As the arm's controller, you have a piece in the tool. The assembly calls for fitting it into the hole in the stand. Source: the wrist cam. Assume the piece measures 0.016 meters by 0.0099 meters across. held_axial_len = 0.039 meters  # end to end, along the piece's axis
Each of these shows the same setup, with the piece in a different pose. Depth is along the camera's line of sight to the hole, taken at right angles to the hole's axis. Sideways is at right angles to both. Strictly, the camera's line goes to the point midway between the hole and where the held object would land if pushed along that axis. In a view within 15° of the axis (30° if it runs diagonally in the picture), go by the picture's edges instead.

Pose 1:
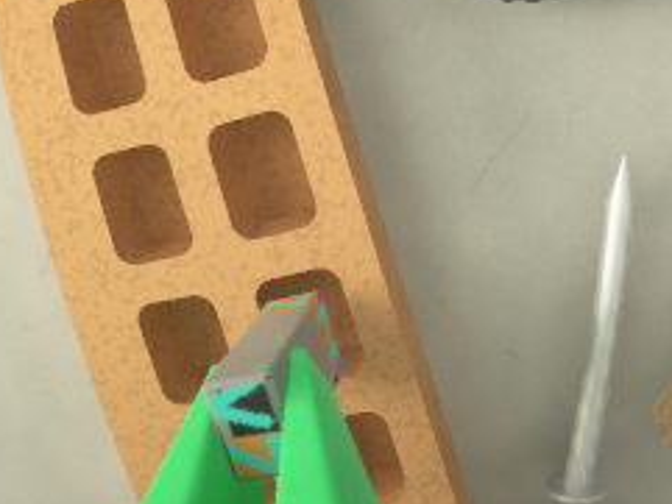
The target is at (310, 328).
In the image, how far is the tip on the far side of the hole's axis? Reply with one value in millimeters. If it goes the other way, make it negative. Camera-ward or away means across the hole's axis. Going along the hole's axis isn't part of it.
0.0
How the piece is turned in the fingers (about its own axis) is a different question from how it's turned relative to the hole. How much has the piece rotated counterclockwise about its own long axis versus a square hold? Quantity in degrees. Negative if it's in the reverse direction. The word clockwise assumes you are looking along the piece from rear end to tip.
0.0

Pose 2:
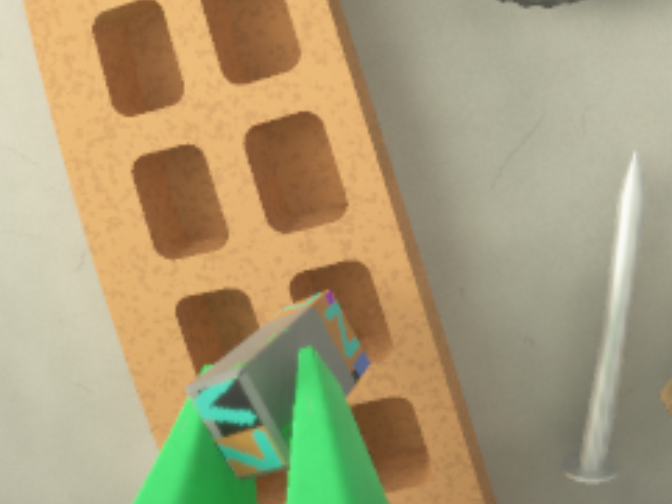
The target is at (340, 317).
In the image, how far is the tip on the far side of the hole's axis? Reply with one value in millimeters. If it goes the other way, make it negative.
-0.8
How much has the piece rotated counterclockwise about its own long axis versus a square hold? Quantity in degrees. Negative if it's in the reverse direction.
11.1

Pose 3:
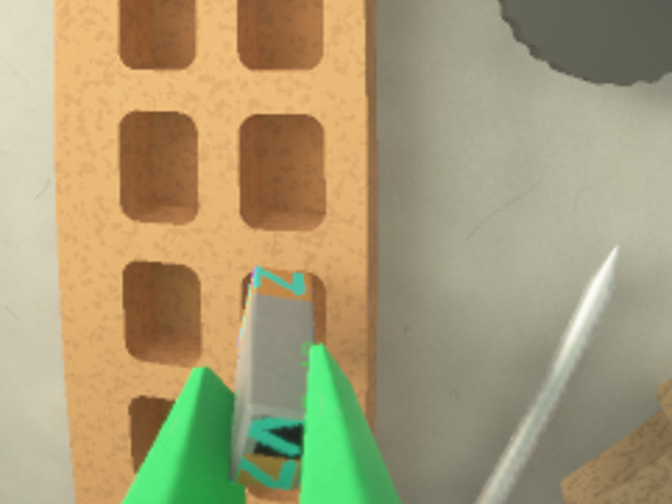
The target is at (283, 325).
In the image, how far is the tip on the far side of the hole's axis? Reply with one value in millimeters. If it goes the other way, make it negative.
-6.3
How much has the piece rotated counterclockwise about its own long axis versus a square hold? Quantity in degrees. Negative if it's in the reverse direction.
-30.6

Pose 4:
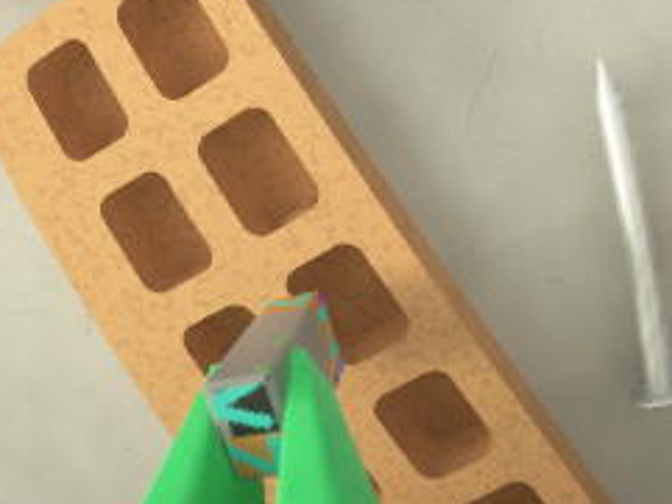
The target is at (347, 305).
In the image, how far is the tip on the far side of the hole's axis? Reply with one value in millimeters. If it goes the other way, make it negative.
6.0
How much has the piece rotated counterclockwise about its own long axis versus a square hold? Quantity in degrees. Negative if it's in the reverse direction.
-0.4

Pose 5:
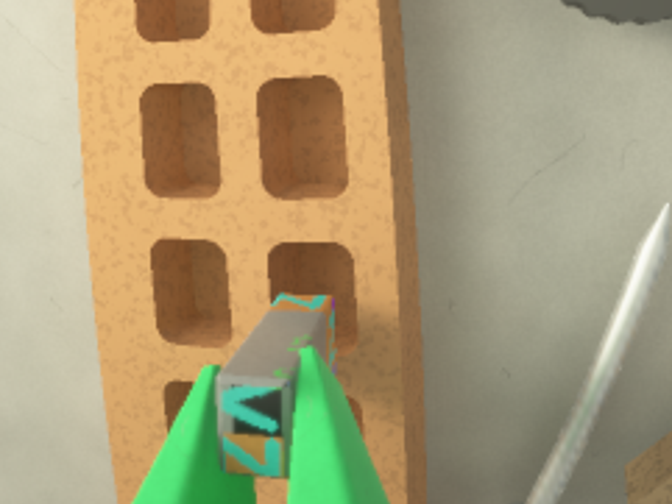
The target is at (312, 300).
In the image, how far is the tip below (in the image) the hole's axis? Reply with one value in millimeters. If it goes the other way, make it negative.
5.7
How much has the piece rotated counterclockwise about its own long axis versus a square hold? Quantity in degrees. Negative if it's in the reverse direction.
-15.9

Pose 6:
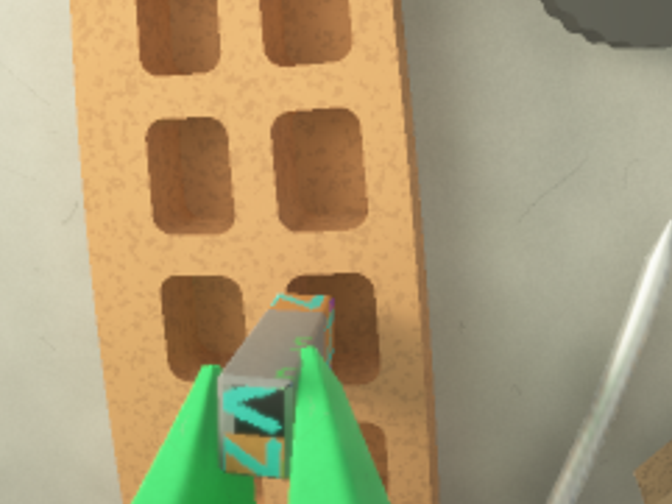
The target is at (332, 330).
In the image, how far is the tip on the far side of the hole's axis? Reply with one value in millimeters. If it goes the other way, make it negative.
2.1
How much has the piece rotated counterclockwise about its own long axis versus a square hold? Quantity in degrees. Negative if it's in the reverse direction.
-17.2

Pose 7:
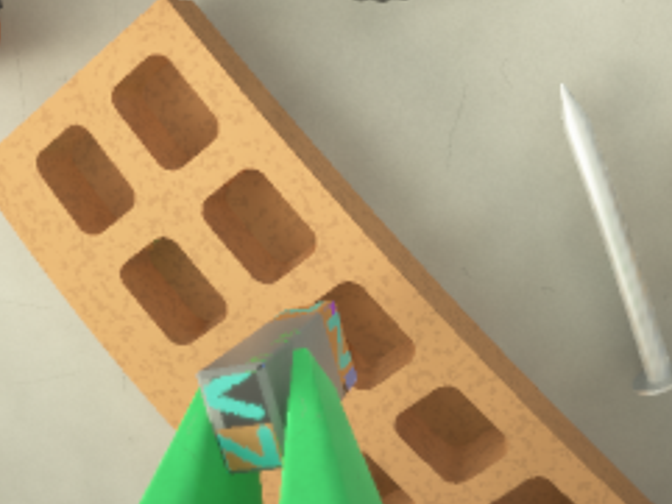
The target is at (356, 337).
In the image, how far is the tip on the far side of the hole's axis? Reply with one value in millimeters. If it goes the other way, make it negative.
-3.7
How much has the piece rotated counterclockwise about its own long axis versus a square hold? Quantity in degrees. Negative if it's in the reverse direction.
-0.2

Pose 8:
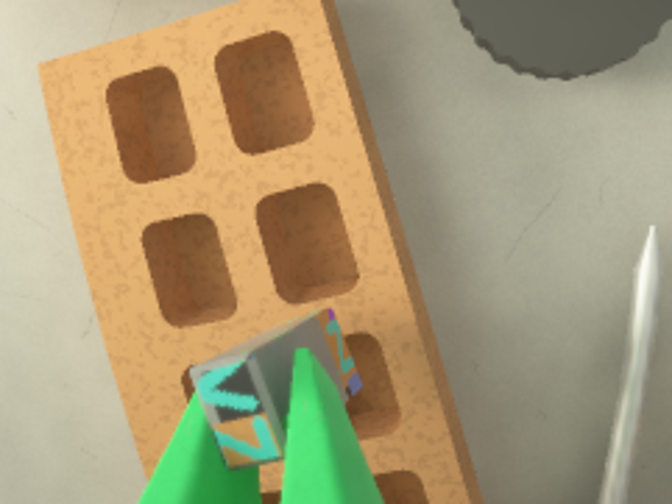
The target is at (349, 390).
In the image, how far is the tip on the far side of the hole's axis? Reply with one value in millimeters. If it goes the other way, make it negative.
-7.3
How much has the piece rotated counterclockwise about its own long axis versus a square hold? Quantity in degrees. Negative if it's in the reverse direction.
5.5
